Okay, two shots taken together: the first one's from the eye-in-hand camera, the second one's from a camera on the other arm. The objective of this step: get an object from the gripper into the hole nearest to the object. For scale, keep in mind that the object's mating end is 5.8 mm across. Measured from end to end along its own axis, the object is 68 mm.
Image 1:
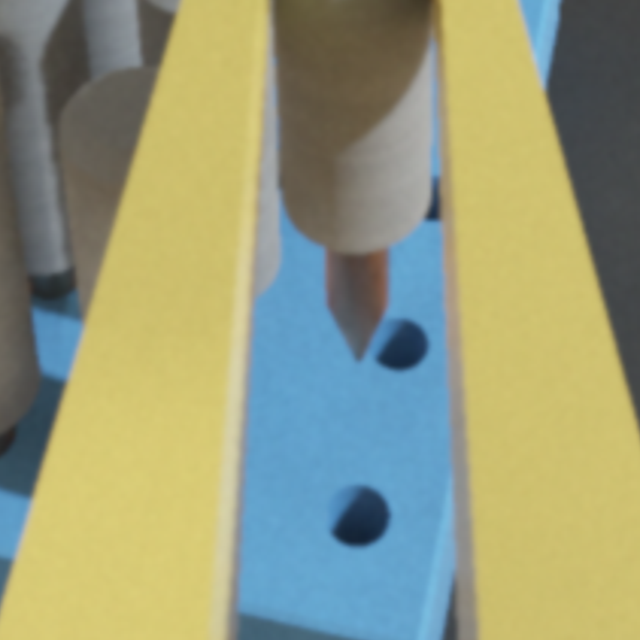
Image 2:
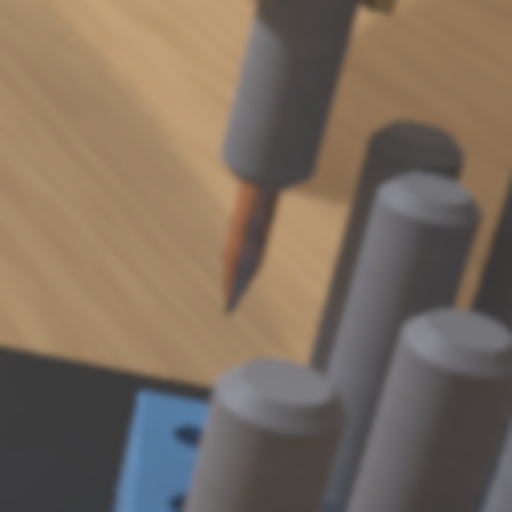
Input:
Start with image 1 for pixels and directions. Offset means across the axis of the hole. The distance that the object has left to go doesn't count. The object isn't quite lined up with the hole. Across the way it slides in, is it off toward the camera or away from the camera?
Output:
away

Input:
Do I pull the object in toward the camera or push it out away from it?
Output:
Pull it in toward the camera, 2.0 mm.

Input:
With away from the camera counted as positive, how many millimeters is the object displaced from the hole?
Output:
2.0 mm
